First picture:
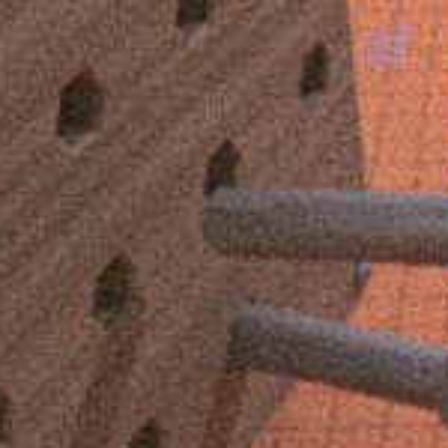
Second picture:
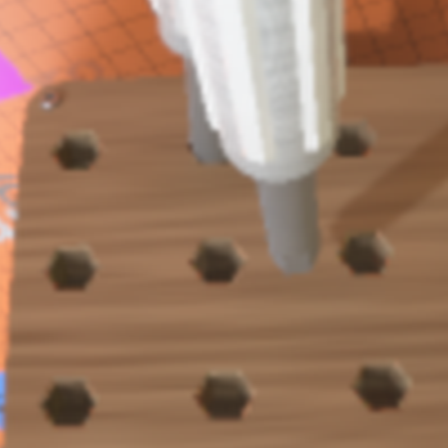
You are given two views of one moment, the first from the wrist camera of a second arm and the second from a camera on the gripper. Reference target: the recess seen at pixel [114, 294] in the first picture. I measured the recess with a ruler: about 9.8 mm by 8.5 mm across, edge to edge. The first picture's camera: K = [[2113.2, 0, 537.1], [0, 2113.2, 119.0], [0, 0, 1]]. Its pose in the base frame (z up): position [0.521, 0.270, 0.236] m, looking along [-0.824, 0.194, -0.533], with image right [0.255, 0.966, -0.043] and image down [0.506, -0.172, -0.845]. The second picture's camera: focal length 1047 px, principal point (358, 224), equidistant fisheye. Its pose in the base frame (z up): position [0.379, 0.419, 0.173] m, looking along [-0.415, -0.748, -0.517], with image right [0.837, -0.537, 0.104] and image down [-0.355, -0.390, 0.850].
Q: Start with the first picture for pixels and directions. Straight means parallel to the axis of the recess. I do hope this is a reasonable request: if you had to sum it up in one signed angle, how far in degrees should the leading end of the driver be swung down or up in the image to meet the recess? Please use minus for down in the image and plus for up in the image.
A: +8.6°

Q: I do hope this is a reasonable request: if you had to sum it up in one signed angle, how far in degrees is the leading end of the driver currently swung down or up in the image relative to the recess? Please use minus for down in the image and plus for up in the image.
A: -8.6°

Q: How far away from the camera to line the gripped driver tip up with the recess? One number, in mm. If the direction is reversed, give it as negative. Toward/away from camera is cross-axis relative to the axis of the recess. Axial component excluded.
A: -8

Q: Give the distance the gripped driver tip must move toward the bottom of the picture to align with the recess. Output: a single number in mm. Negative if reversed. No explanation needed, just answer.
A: 12

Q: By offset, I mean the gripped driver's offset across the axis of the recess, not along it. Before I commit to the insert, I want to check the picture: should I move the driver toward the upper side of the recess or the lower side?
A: Move it toward the lower side in the picture.
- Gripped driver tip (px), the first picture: (215, 221)
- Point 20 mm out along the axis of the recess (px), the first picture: (251, 325)
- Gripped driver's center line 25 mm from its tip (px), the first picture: (390, 228)
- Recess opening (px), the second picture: (365, 253)
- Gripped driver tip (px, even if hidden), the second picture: (295, 254)
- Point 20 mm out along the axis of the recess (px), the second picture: (374, 195)
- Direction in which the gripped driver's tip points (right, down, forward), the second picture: [0.00, 0.41, 0.91]
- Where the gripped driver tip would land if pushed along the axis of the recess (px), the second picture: (294, 274)
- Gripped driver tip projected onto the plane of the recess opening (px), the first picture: (166, 211)

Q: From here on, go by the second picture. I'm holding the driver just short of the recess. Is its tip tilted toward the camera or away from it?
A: Away from the camera.

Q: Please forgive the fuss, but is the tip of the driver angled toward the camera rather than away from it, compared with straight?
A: No

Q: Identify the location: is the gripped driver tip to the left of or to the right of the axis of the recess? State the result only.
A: Left
